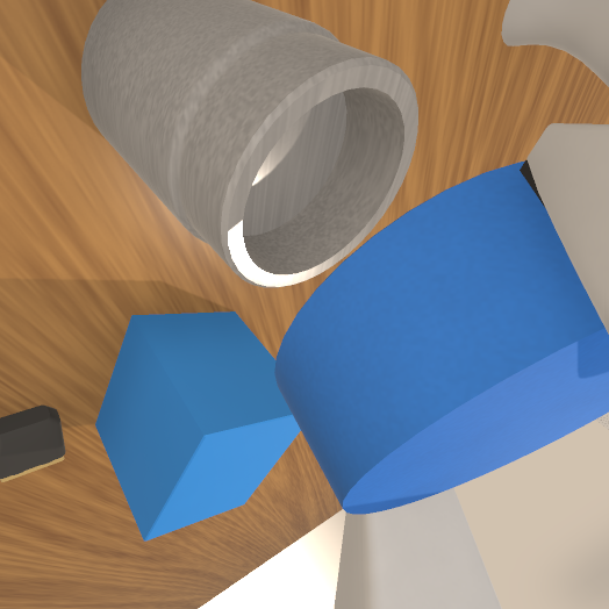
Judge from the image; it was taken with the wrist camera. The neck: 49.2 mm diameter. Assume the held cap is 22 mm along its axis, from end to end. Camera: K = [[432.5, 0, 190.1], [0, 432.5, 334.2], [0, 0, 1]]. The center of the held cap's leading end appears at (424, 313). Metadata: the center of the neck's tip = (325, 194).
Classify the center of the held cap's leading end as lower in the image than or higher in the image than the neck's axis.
Lower
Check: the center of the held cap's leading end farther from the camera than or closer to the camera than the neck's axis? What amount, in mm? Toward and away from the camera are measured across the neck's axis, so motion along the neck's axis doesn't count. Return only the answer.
2.2 mm closer
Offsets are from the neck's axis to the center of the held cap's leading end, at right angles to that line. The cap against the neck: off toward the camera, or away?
toward the camera
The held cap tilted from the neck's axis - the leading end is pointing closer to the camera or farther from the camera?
Farther
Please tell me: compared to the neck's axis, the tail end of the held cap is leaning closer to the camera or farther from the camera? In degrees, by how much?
5° closer
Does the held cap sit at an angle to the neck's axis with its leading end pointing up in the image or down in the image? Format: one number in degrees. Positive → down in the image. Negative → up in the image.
-9
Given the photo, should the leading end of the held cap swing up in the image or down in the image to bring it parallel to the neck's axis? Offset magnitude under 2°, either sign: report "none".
Down
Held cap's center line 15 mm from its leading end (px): (490, 387)
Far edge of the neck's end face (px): (370, 231)
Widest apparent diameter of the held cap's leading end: 378 px
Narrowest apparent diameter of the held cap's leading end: 148 px
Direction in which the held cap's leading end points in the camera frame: [-0.31, -0.74, 0.59]
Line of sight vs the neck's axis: 52°
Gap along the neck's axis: 33.0 mm
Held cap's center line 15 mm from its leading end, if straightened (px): (506, 378)
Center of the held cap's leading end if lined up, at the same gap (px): (456, 288)
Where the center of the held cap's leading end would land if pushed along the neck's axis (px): (301, 215)
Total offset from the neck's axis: 6.3 mm
